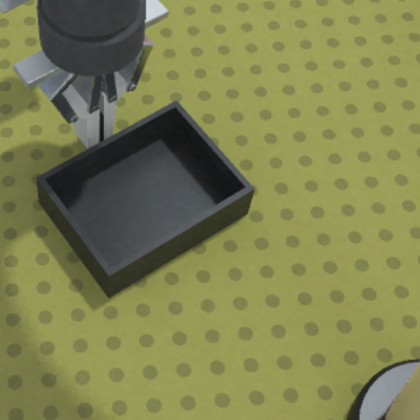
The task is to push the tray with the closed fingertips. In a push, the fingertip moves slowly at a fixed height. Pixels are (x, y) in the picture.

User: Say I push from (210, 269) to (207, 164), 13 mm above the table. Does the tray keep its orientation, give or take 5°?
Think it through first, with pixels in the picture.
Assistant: In the picture, it goes mostly up.
The center of mass is at (143, 199).
The push's line passes right of the center of mass.
Pushing up, right of the center of mass, turns it counterclockwise.
Answer: No
